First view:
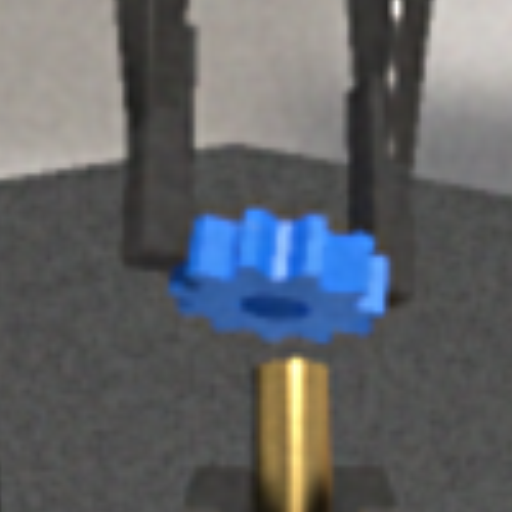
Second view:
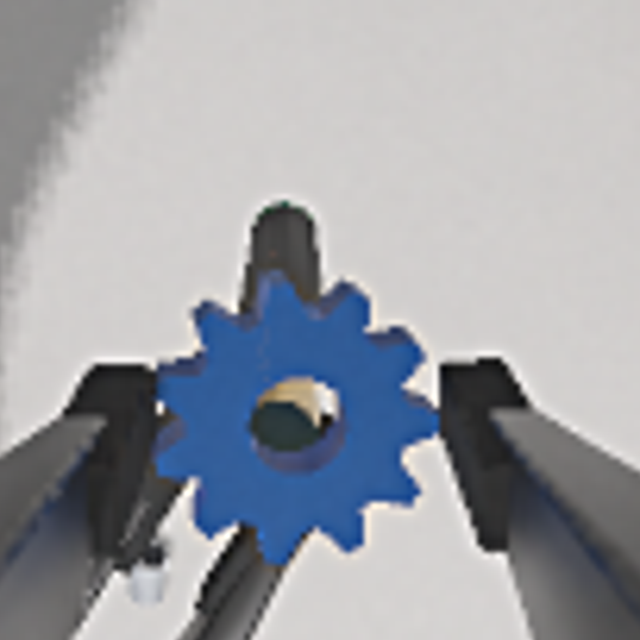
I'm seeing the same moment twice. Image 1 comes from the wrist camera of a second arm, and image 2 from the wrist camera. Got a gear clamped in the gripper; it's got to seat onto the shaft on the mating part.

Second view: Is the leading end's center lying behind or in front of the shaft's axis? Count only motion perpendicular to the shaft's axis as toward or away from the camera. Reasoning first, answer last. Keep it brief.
The second view: leading end at (289, 407), shaft at (278, 441)
The first view: leading end at (274, 308), shaft at (291, 369)
Let g be the gap along the axis, d the offset away from the second view's camera, and s the offset to the right in the second view
s ≈ 1.0 mm
In the second view it looks -3.3 mm out along the axis: 0.29 g + 0.96 d - 0.01 s = -3.3
In the first view it looks 7.5 mm out along the axis: 0.97 g + 0.2 d - 0.1 s = 7.5
Solving: g = 9.1 mm, d = -6.2 mm
Answer: in front

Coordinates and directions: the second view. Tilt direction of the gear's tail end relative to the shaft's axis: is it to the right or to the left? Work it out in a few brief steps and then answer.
Leading end at (289, 407)
10 mm back along its center line: (302, 436)
If it were straight, that would be at (288, 436)
The difference has a component of 13.2 px to the right
At about 11.35 px/mm, that's 13.2 / 11.35 = 1.2 mm
Its tail end leans asin(1.2 / 10) = 7° that way, so its leading end points to the left
Answer: right

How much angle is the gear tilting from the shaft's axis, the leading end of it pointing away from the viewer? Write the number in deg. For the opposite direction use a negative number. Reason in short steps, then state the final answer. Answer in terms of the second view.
Leading end at (289, 407)
10 mm back along its center line: (302, 436)
If it were straight, that would be at (288, 436)
The difference has a component of 0.7 px toward the viewer
At about 10.83 px/mm, that's 0.7 / 10.83 = 0.1 mm
Its tail end leans asin(0.1 / 10) = 1° that way, so its leading end points away from the viewer
Answer: 1
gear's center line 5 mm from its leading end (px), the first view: (279, 270)
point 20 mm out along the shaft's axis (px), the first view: (291, 207)
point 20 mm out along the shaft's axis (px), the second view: (276, 505)
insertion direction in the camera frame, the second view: [-0.02, -0.11, 0.99]
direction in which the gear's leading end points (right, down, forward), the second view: [-0.13, -0.10, 0.99]
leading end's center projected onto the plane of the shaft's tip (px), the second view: (289, 383)
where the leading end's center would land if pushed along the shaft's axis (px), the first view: (274, 380)
